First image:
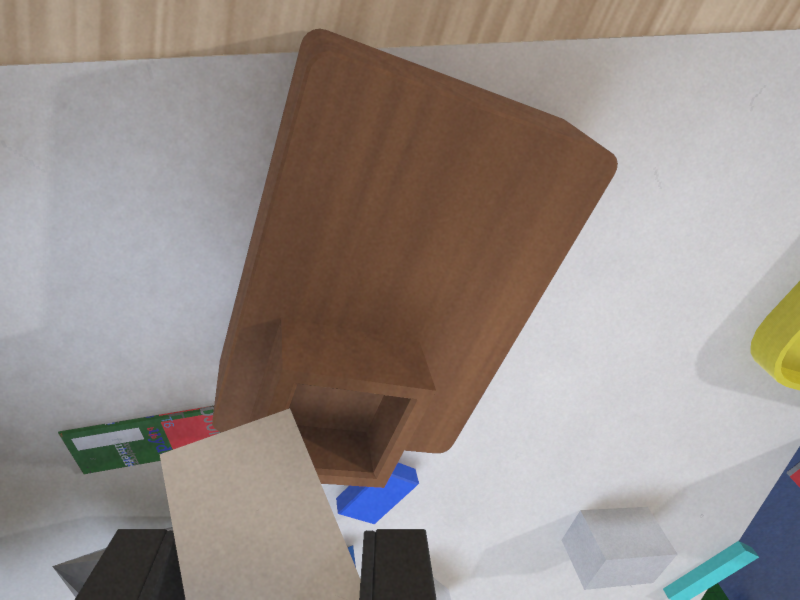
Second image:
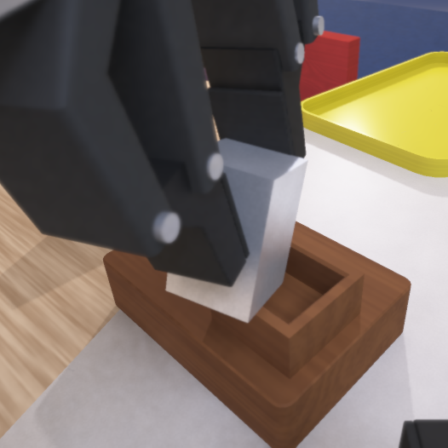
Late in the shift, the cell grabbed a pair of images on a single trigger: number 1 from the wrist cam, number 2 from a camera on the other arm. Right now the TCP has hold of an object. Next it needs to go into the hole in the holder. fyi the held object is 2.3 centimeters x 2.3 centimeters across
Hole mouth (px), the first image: (339, 435)
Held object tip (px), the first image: (237, 465)
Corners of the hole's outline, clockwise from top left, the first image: (297, 387), (412, 401), (374, 476), (268, 468)
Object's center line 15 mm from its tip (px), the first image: (258, 535)
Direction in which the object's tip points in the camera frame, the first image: [-0.45, -0.59, 0.67]
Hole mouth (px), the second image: (285, 276)
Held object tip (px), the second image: (227, 286)
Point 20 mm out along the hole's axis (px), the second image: (284, 223)
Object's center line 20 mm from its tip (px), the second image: (238, 217)
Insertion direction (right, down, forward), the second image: [0.01, 0.83, 0.55]
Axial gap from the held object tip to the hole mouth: 11 mm
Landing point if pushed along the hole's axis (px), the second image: (230, 314)
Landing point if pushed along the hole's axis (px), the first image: (240, 423)
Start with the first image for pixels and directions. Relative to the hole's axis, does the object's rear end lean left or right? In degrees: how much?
16 degrees right
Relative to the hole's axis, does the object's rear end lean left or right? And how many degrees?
16 degrees right
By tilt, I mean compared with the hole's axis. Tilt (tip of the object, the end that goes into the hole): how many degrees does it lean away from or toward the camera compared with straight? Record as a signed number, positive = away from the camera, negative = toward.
-5°
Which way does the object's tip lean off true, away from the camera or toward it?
Toward
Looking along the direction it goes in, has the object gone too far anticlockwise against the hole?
Yes
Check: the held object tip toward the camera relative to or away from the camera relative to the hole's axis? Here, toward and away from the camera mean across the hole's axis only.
Toward
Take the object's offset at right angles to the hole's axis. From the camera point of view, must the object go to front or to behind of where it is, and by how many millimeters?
To behind, 7 mm
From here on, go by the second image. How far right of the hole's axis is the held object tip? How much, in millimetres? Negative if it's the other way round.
-17
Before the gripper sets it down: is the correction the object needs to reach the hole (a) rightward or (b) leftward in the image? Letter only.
a
